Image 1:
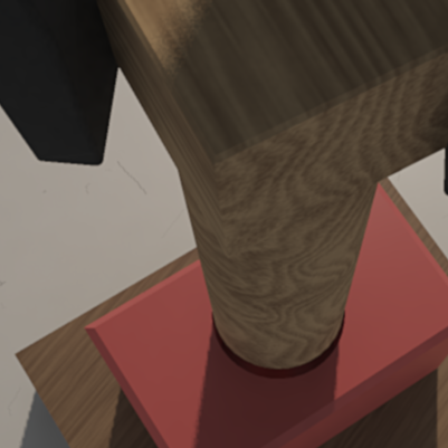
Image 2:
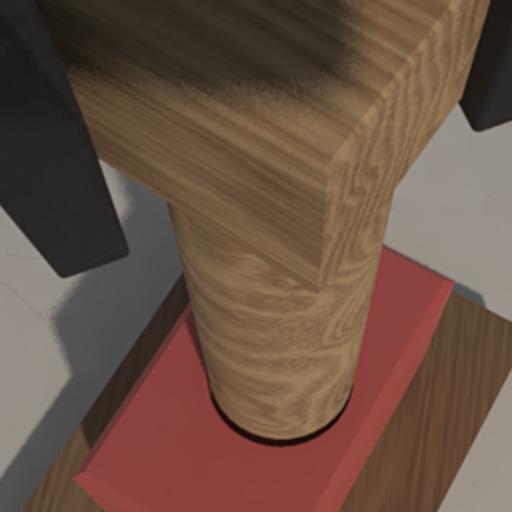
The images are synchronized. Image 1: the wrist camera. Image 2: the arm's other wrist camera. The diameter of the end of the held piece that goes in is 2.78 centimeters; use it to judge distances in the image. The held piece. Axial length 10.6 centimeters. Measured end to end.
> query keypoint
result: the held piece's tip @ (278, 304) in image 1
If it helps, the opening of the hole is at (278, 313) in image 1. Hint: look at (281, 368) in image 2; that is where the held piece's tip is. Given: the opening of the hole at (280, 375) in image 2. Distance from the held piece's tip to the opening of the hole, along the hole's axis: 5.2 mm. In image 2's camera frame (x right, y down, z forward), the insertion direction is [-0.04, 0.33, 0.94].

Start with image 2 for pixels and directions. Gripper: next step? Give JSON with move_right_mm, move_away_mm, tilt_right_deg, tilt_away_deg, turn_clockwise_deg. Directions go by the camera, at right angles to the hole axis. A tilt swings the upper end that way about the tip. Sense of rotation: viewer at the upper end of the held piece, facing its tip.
{"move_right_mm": -0.2, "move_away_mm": 0.3, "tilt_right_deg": 0, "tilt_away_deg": 0, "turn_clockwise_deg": 0}
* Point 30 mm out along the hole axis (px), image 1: (279, 266)
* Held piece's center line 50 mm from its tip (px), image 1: (279, 209)
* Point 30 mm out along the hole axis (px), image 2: (279, 318)
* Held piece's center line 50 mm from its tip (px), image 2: (280, 253)
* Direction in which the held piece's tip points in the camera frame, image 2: [-0.04, 0.33, 0.94]
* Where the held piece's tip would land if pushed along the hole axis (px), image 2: (281, 377)
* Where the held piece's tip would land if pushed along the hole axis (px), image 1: (278, 311)
